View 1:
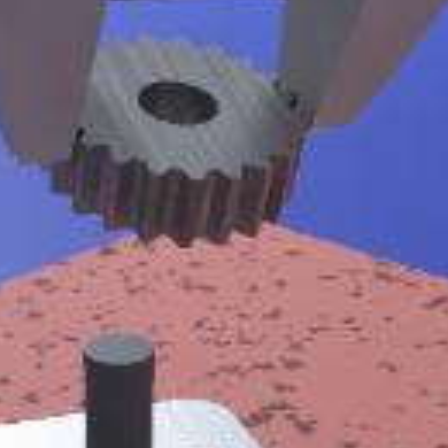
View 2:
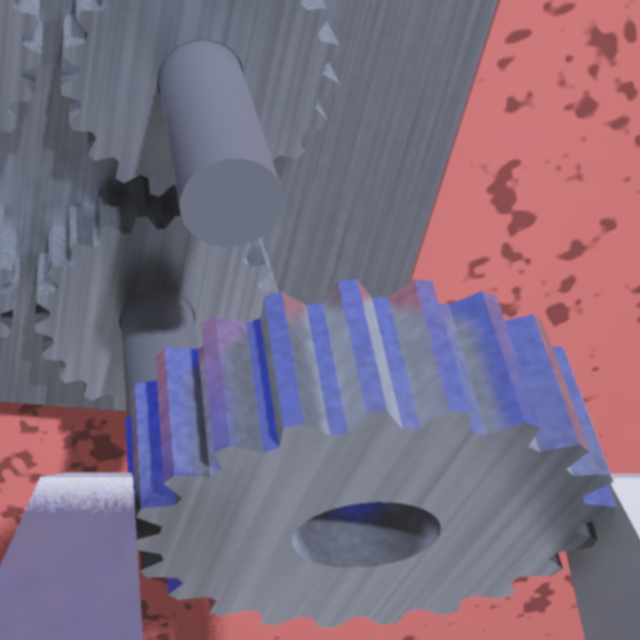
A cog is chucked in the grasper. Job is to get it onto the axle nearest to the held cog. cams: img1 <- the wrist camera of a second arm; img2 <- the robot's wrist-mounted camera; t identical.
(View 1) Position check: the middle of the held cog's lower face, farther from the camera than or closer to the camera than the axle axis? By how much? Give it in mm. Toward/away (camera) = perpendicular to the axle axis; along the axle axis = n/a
0.8 mm closer
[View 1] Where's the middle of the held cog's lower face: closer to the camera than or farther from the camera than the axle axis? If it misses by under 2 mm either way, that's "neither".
neither
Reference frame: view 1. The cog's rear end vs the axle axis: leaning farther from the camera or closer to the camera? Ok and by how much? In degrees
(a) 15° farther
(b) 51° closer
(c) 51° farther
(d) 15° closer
d
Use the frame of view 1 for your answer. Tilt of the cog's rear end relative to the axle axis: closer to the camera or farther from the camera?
Closer
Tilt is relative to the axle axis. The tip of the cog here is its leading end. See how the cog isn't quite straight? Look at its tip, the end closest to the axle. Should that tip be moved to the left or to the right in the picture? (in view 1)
Right
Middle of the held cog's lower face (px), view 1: (167, 169)
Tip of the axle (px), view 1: (119, 348)
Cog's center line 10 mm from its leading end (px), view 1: (177, 110)
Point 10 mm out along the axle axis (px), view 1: (119, 289)
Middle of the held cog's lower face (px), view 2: (341, 413)
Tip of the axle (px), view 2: (231, 203)
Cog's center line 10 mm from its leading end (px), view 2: (362, 521)
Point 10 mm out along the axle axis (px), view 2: (244, 254)
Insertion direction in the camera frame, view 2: [0.00, -0.50, 0.86]
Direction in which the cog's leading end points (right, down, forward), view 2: [0.00, -0.73, 0.68]
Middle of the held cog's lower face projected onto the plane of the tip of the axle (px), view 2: (284, 232)
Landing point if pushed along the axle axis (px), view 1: (163, 350)
